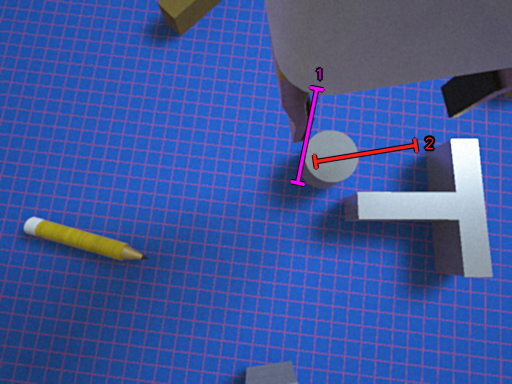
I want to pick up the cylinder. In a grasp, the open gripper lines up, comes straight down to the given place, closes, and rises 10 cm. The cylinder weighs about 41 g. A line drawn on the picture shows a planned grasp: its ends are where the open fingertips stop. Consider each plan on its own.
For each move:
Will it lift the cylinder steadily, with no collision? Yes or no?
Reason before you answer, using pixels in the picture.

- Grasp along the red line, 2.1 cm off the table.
Open fingertips: [315, 161] and [415, 145]
Way in: a finger hits the cylinder at [318, 169].
Answer: No

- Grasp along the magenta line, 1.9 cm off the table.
Open fingertips: [297, 182] and [316, 88]
Way in: clear.
The fingers overlap it by 1.4 cm from their tips.
They meet a corner or a slope.
That's too steep for friction to hold.
Answer: No
